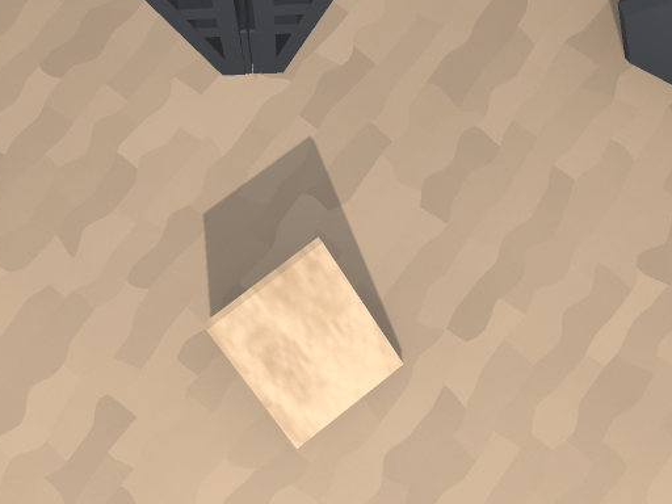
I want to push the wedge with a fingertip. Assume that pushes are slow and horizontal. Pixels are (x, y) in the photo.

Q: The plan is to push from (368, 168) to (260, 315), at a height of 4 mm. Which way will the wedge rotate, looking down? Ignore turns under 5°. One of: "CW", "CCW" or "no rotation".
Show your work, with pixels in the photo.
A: In the photo, it goes mostly down.
The center of mass is at (295, 332).
The push's line passes left of the center of mass.
Pushing down, left of the center of mass, turns it counterclockwise.
Answer: CCW
